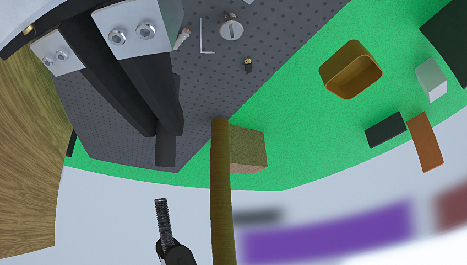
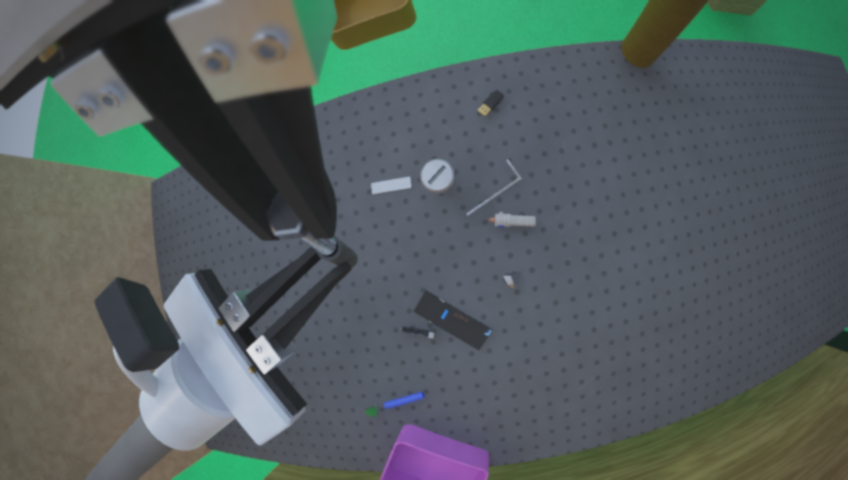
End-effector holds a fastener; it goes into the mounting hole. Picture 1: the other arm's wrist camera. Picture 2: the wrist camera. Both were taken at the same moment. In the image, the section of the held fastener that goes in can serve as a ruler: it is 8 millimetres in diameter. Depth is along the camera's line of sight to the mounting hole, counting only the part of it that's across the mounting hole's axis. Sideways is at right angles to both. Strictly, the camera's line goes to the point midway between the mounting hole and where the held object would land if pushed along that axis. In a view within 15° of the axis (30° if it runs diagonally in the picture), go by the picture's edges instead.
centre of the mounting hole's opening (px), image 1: (165, 166)
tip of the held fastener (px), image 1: (160, 199)
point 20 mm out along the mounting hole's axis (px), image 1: (165, 201)
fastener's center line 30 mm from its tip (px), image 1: (168, 246)
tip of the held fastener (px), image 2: (327, 245)
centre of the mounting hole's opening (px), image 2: (328, 247)
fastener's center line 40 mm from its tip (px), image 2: (288, 214)
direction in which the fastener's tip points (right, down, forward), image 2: [0.01, 0.24, 0.97]
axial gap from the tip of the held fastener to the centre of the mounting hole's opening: 19.1 mm
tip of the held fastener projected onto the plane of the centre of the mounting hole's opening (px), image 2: (336, 251)
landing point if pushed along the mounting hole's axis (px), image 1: (160, 166)
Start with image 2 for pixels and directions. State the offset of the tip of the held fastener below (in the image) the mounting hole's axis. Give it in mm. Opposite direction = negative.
1.6
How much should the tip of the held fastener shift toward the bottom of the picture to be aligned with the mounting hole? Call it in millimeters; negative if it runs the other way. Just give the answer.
-1.6
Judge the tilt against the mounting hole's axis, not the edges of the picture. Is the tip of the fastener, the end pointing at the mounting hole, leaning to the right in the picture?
Yes
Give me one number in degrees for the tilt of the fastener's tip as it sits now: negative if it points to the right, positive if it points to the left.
-3.7°
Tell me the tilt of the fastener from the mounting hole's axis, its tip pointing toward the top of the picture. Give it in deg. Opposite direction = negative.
-4.9
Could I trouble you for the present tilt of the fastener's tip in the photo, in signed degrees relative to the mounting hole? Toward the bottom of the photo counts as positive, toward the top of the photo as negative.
+4.9°
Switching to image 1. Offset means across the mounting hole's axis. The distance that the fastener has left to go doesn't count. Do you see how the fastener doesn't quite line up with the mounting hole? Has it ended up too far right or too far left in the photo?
It's ended up too far left.
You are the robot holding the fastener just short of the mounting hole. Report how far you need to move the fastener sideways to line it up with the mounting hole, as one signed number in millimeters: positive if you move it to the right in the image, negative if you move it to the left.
+2.7 mm
